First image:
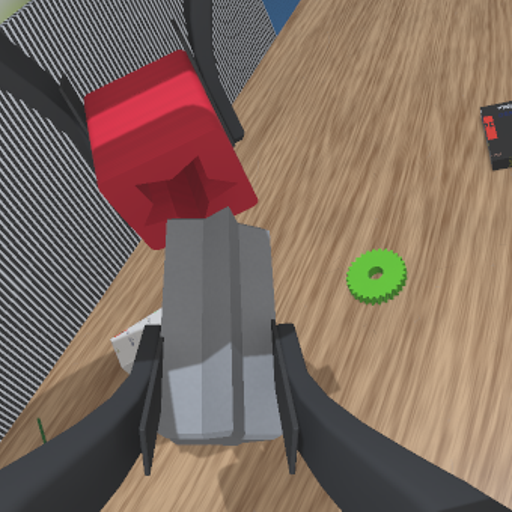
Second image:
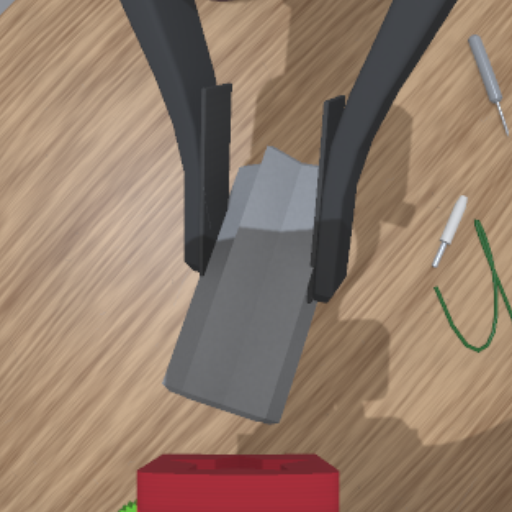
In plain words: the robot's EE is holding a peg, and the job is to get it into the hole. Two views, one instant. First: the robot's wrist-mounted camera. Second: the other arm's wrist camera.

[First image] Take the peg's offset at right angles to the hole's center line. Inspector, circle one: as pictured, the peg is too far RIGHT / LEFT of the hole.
Right
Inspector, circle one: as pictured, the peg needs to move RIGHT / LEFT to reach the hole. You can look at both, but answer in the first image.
Left
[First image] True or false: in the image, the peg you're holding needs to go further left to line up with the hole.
True
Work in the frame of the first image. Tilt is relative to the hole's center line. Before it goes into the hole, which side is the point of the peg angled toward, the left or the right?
It's angled toward the right.
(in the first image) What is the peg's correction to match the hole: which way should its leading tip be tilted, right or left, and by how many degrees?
Left, 18 degrees
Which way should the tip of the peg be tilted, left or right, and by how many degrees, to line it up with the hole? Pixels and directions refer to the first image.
Left, 18 degrees
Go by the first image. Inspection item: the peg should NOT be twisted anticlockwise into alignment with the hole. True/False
True
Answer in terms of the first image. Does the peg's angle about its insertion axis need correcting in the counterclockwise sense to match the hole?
No.
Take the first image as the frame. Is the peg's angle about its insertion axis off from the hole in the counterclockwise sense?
Yes.
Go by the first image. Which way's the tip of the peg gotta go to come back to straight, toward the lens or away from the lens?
Away
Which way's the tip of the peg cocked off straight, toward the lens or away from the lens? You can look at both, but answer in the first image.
Toward
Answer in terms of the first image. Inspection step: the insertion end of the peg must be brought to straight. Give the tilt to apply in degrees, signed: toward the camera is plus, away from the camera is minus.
-4°
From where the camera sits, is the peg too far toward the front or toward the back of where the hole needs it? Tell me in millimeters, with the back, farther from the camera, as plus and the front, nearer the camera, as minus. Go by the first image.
+3.5 mm
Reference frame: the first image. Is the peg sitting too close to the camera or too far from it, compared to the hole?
Too far
